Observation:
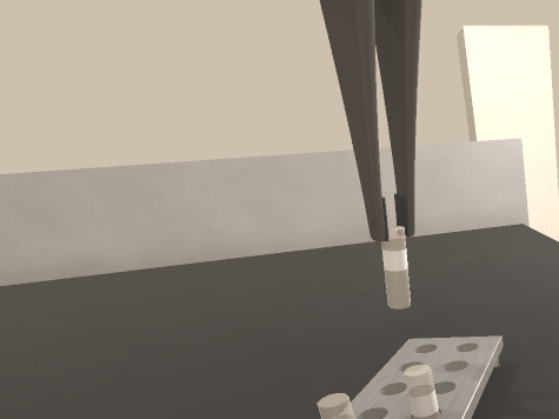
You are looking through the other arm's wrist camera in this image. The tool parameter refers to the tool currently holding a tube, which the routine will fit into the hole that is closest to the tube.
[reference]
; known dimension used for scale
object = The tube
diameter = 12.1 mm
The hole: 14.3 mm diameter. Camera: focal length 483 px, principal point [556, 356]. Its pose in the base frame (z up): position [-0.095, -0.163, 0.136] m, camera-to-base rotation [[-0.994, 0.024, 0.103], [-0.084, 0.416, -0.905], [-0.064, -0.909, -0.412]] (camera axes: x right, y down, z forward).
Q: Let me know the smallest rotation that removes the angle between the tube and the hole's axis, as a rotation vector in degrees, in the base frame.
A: [0, 7, 0]
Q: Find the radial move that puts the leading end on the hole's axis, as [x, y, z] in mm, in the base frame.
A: [-0.3, 2.0, 0.0]
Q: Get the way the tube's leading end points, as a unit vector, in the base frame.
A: [0.12, -0.01, -0.99]
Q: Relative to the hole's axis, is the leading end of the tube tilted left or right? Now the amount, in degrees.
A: left, 6°
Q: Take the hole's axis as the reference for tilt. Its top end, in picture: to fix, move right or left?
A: left
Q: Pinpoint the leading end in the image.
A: [399, 305]
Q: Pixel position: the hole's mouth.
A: [411, 367]
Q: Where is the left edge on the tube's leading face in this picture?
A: [389, 306]
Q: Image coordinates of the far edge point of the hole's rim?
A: [410, 362]
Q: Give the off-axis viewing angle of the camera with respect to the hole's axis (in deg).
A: 67°
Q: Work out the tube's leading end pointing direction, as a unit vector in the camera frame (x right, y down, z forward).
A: [-0.05, 0.90, 0.43]
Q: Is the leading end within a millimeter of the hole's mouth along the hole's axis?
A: no
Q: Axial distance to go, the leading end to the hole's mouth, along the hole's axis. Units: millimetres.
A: 37.0 mm
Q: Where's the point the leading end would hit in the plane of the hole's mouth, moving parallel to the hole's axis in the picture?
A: [412, 365]
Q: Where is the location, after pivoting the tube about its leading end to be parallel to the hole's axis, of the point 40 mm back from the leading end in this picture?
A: [384, 232]
